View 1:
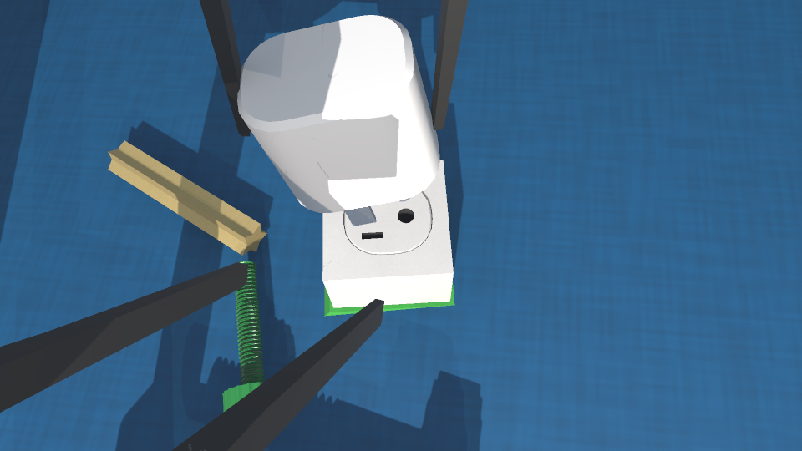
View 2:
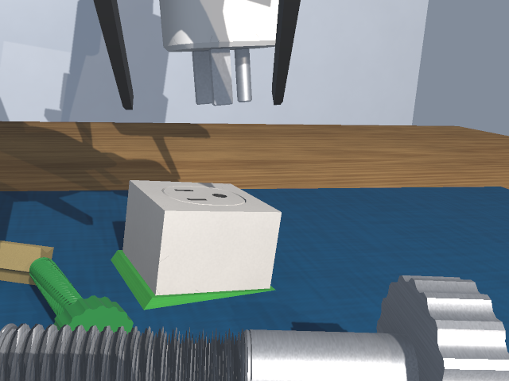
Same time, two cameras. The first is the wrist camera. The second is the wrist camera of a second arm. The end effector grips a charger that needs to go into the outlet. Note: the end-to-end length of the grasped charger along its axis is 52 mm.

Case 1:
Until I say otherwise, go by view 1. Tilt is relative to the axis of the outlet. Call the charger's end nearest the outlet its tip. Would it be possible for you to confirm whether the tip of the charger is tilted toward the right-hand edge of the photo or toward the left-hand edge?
It is tilted toward the right-hand edge.

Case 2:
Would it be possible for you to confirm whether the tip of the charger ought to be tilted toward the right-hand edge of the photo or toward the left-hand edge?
It ought to be tilted toward the left-hand edge.

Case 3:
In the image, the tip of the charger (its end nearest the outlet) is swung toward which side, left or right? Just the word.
right

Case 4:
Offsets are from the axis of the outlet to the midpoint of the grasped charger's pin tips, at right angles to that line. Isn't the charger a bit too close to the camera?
Yes

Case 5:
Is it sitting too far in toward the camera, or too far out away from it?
Too far in toward the camera

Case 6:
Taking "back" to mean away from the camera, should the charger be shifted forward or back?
back

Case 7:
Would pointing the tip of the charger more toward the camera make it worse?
Yes

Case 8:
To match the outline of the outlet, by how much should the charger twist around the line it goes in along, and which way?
Clockwise, 2°.
